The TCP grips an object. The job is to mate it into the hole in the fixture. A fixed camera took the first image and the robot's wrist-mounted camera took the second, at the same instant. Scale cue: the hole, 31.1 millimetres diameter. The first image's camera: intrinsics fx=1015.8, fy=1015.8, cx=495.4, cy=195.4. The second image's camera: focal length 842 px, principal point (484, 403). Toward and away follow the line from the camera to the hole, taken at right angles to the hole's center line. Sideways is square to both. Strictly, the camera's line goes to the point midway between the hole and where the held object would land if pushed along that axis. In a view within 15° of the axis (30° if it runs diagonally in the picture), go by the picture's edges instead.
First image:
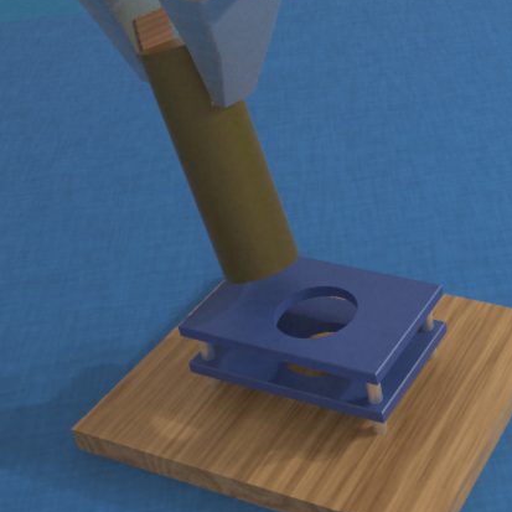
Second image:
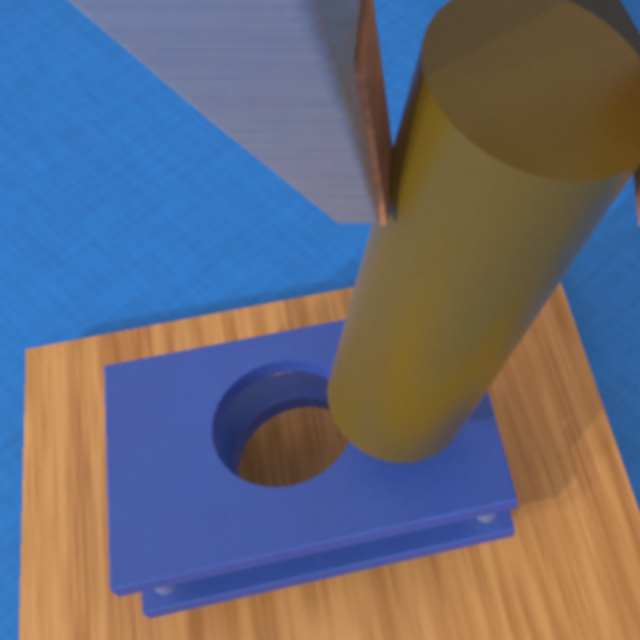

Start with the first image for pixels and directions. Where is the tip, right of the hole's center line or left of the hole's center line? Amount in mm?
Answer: left, 15.8 mm

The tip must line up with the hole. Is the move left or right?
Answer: right
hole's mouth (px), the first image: (316, 311)
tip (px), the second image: (398, 396)
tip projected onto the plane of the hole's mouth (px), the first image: (267, 289)
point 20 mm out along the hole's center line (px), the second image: (262, 375)
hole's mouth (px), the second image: (283, 421)
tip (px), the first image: (262, 265)
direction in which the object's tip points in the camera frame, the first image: [0.25, 0.91, 0.33]
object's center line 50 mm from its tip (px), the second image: (460, 262)

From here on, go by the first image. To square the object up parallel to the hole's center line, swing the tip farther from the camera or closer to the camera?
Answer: farther

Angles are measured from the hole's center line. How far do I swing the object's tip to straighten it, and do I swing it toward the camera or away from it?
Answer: 14.8°, away from the camera

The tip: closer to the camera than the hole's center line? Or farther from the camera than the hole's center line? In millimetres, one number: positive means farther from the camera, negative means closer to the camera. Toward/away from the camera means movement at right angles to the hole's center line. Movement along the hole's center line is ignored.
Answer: 20.7

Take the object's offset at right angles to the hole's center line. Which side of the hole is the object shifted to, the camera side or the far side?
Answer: The far side, 20.7 mm.
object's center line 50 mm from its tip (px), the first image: (216, 143)
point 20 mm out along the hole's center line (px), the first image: (307, 267)
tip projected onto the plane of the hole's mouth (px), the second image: (403, 421)
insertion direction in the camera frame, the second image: [0.00, 0.47, 0.88]

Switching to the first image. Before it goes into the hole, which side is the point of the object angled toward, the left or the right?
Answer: It's angled toward the right.

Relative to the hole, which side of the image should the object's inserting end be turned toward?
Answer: Left
